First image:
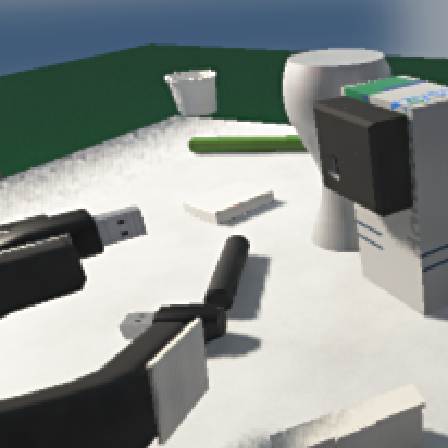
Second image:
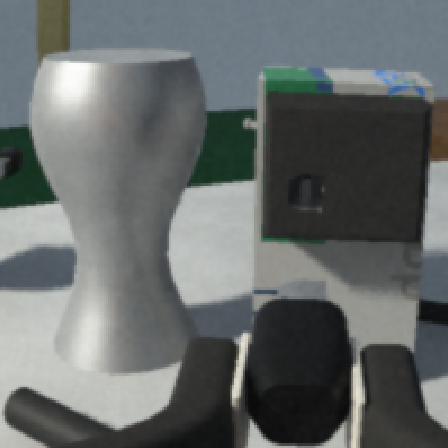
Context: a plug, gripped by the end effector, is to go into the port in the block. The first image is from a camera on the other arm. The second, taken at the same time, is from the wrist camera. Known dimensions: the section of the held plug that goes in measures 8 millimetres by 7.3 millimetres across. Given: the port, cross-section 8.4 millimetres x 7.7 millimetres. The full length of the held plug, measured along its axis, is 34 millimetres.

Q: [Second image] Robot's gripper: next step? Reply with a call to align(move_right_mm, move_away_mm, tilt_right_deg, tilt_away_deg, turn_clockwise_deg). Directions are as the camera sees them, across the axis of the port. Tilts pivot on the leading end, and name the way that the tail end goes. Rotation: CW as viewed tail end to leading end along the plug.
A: align(0.0, 0.0, 0, 0, 0)
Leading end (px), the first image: (140, 217)
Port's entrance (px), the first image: (332, 165)
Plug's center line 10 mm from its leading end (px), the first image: (102, 228)
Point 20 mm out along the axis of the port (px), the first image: (279, 179)
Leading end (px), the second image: (301, 303)
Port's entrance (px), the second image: (305, 192)
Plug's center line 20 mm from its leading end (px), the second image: (299, 363)
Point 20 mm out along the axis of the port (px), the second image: (304, 218)
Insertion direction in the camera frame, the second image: [-0.01, -0.31, 0.95]
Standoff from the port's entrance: 64.0 mm
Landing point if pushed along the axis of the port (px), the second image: (305, 192)
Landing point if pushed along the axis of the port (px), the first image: (332, 165)

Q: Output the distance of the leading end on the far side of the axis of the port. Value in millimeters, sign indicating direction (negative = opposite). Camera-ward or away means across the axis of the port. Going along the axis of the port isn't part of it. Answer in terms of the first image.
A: 0.0

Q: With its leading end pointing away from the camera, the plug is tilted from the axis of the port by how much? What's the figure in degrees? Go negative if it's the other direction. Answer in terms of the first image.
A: 0
